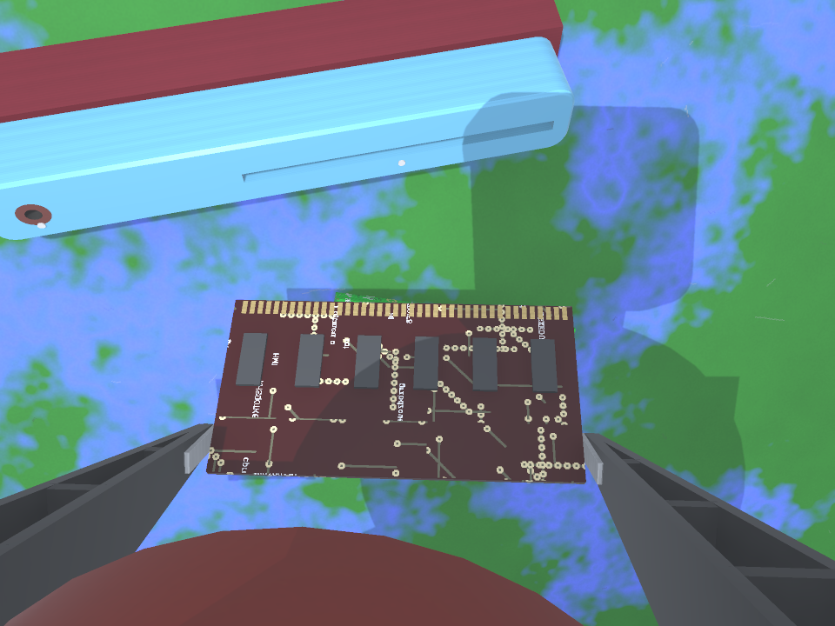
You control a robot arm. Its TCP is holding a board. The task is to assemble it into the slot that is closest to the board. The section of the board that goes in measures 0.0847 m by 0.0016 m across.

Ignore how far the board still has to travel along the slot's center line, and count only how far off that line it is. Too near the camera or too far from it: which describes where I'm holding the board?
Too far from it.
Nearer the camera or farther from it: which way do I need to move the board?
Nearer the camera.
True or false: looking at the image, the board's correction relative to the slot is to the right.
True
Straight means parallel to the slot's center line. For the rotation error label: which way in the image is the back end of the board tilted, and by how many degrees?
Left, 13.7°
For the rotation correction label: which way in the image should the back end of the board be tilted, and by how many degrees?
Right, 13.7°
